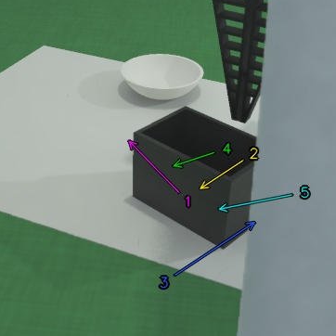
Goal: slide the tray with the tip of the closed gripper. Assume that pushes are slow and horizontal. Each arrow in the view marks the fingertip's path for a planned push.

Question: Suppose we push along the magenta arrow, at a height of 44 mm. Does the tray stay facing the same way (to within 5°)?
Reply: No
